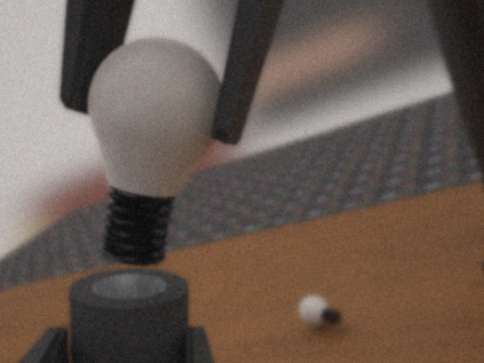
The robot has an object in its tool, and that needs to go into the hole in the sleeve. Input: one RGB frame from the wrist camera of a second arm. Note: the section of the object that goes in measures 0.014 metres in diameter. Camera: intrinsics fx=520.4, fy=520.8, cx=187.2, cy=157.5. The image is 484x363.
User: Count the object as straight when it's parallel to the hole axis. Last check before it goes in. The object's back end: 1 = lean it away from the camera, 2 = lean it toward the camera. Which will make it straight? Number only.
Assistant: 1
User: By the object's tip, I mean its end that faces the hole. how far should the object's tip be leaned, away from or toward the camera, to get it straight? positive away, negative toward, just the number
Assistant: -3°
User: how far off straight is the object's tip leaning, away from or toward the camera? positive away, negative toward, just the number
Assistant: +3°
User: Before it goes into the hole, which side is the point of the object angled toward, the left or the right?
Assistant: It's angled toward the left.
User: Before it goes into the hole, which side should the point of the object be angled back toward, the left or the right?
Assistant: It should be angled back toward the right.
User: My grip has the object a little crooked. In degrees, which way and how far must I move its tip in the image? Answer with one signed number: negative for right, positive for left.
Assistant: -10°
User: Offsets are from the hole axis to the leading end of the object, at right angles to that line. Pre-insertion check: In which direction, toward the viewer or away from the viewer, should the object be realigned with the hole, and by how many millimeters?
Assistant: Away from the viewer, 2 mm
